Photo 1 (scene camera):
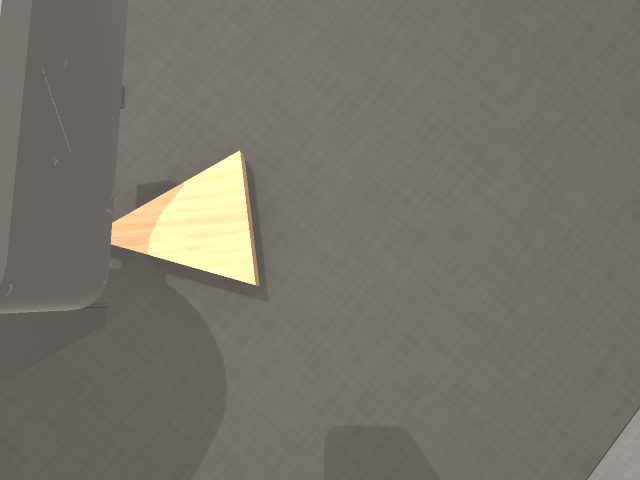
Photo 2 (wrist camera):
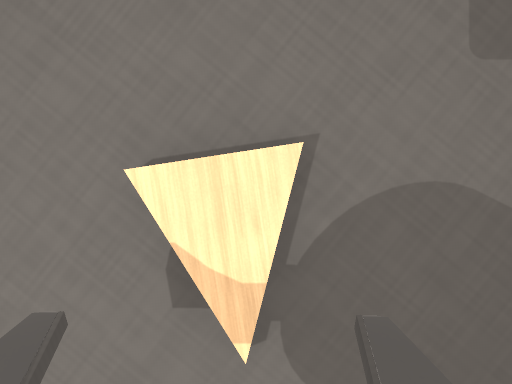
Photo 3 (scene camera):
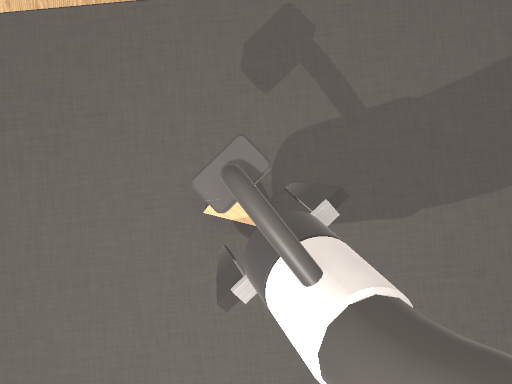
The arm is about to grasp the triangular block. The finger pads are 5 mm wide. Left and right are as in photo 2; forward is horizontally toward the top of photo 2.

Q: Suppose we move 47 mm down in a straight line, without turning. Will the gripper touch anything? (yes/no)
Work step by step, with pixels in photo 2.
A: Path of the gripper's tip: [210, 319] to [224, 277]
Height above the table: 54 mm to 7 mm
Nothing is in the way.
Answer: no
